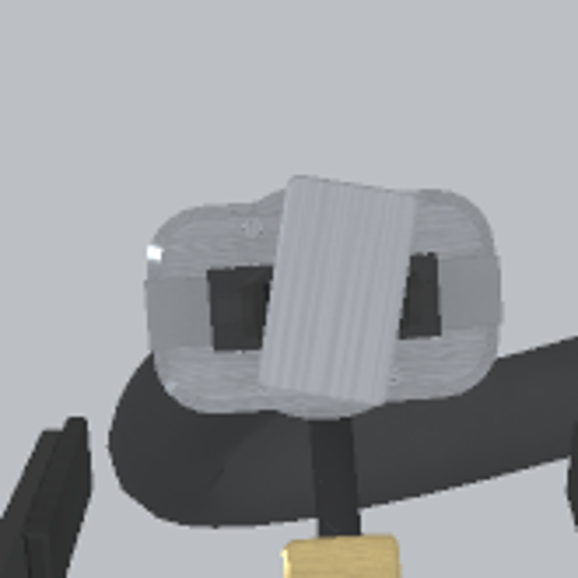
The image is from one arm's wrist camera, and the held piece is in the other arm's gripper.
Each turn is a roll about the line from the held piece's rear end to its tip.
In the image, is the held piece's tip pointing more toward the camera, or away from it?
Toward

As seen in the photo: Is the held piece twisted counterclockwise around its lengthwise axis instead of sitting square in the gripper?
No

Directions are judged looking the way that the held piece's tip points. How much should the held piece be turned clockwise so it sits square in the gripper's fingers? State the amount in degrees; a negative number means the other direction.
13

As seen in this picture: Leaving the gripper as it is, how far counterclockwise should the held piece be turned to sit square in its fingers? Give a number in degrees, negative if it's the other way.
13

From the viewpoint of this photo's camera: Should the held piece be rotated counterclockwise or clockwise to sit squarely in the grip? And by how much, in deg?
13° counterclockwise
